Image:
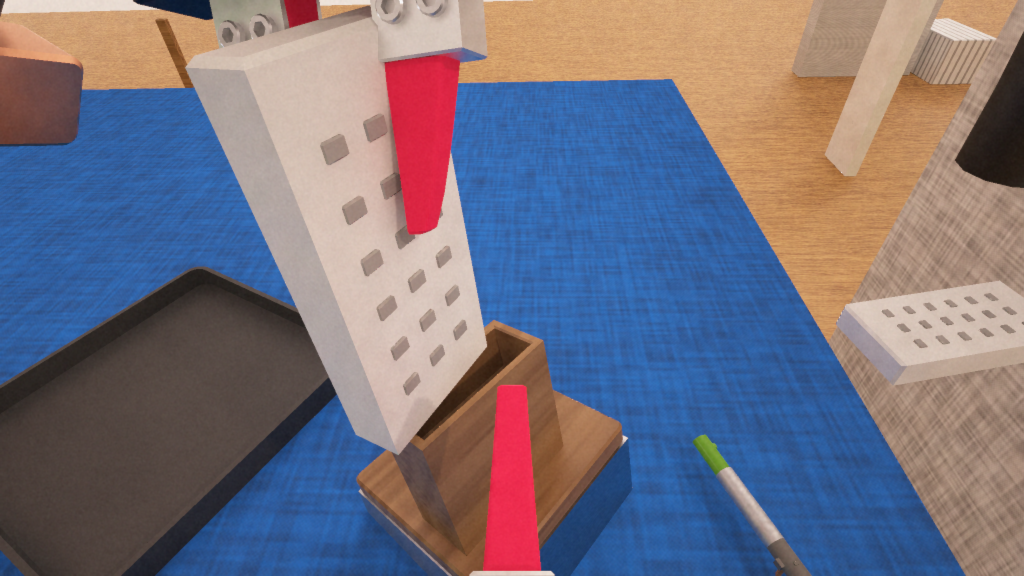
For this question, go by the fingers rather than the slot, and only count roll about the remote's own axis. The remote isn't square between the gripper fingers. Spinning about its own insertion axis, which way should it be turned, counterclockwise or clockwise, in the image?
counterclockwise
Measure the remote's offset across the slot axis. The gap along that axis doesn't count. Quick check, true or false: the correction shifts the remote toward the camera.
False
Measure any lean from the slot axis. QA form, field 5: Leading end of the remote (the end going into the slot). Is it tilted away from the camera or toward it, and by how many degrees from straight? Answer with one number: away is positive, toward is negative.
4.8°
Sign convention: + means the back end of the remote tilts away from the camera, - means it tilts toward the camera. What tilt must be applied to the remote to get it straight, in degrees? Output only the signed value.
+4.8
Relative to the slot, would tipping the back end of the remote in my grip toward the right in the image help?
No
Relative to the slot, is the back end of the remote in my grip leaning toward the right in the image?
Yes
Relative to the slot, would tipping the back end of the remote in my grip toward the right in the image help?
No
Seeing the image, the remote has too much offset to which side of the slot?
The left
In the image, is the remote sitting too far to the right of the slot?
No
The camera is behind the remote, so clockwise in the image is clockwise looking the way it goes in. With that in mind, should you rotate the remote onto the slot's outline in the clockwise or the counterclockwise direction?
Rotate it in the clockwise direction.
